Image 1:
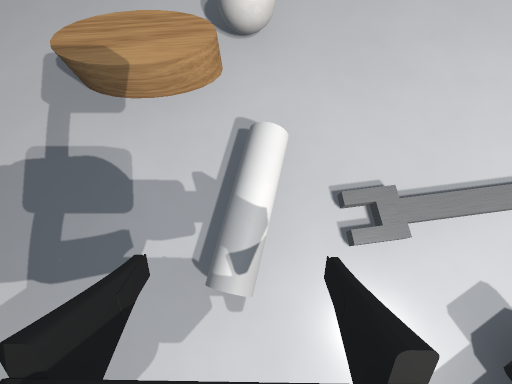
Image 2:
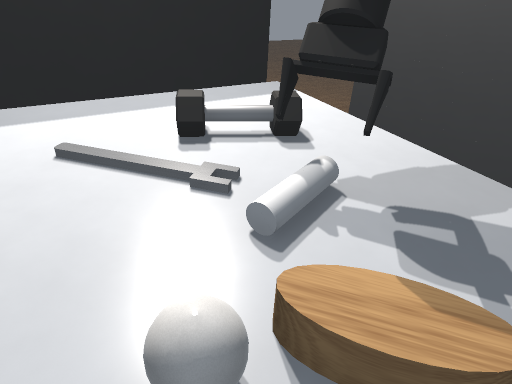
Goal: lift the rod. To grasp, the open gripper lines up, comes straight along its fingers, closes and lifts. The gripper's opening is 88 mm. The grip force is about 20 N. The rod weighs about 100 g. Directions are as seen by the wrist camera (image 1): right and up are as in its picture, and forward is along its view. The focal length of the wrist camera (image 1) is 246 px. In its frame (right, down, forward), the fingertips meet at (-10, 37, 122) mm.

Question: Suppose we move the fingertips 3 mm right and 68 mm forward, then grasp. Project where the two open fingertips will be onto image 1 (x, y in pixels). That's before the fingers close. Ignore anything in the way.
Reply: (190, 238) and (304, 239)

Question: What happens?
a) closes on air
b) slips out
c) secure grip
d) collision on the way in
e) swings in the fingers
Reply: c

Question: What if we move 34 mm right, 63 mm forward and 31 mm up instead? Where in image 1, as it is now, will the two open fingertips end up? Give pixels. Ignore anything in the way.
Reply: (229, 198) and (346, 200)

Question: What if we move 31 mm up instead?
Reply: (148, 202) and (325, 205)
